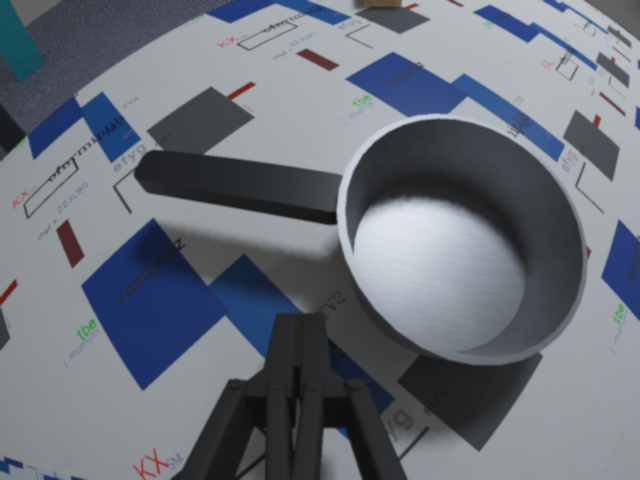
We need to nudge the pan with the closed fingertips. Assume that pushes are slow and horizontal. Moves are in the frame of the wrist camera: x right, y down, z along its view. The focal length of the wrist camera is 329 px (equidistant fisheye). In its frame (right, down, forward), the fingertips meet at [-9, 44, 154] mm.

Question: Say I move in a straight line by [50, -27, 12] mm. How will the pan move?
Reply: It slides along with almost no turn.

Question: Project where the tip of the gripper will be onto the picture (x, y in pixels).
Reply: [399, 273]
